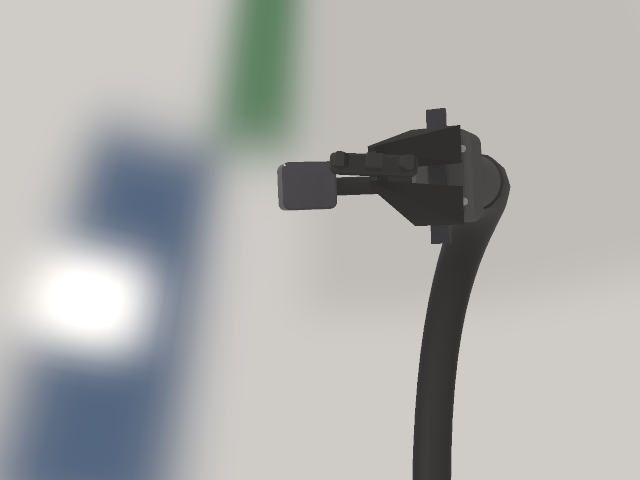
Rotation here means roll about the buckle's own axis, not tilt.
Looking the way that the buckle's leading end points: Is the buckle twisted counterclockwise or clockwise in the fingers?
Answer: Counterclockwise
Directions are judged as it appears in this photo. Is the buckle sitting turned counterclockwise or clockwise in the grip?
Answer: Clockwise
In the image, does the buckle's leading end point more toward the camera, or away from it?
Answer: Toward
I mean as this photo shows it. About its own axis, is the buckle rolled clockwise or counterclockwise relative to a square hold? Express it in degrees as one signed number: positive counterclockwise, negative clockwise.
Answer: -6
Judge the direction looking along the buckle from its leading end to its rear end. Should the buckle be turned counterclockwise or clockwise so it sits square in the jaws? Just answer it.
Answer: Counterclockwise
